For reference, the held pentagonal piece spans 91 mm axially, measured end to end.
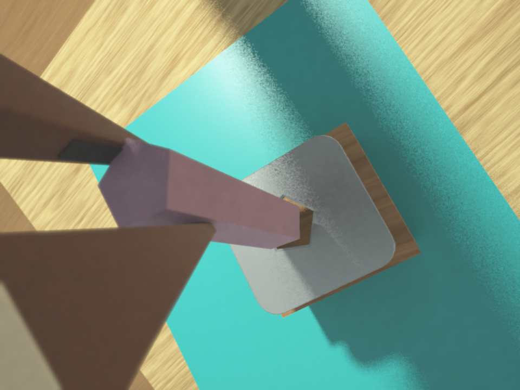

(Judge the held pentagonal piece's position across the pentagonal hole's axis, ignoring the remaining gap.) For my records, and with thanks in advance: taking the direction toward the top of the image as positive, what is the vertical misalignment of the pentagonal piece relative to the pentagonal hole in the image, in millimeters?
+1 mm
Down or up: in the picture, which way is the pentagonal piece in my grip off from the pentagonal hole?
up
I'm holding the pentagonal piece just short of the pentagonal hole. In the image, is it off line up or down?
up
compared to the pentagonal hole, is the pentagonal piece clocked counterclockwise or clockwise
counterclockwise
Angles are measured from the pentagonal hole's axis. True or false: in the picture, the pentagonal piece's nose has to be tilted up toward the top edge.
True
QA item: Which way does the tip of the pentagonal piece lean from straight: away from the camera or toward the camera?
The tip leans 4° toward the camera.
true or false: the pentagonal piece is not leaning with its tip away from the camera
true
